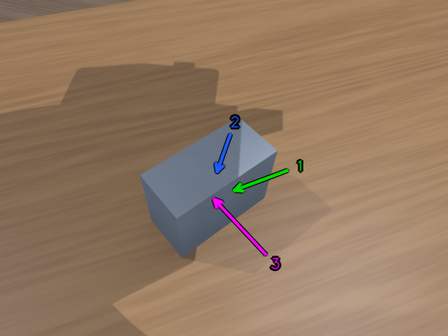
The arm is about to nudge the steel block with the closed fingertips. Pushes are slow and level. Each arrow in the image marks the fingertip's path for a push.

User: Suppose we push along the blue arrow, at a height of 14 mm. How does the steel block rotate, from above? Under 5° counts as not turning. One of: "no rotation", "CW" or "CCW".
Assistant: CW
